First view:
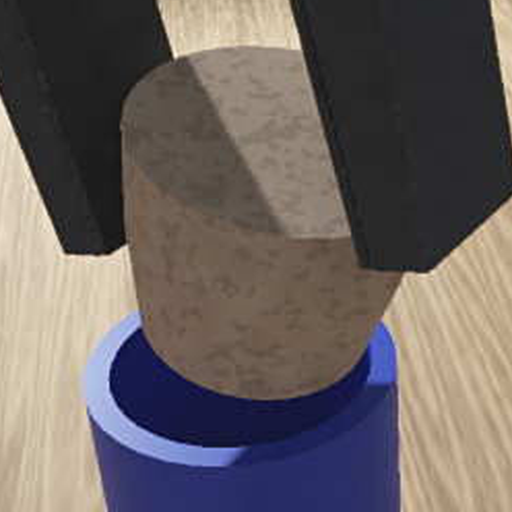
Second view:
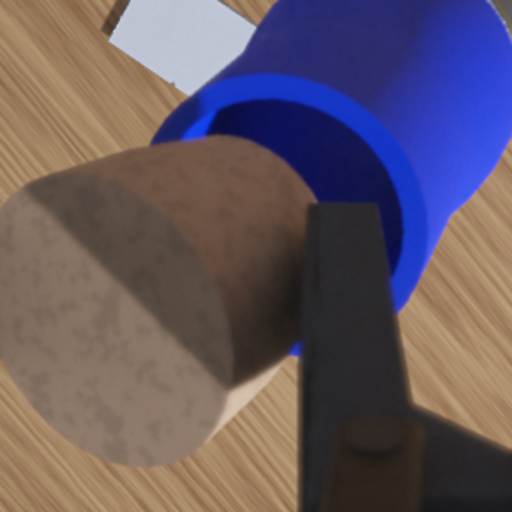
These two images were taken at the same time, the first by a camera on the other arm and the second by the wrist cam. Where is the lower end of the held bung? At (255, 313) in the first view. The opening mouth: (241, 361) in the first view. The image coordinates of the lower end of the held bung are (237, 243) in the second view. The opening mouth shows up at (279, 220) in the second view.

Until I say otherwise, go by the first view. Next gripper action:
Swing the held bung's tail end 11° left and 11° away from the camera, pivoting on its leading end. Move the held bung 2.4 mm left and 1.8 mm away from the camera. Then guide it straight in.
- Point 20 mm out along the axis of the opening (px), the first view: (225, 222)
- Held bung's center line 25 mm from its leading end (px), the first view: (284, 145)
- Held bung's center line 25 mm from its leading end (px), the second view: (109, 318)
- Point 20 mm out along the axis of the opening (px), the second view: (229, 284)
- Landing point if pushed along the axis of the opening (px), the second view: (256, 218)
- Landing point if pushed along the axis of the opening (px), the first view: (261, 368)
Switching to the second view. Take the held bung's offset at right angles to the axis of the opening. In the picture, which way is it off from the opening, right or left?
left
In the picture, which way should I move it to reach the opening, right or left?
right
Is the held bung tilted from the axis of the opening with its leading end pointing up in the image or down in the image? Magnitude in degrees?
Down, 1°
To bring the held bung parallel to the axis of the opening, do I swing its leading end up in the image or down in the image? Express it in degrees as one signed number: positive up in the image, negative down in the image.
1
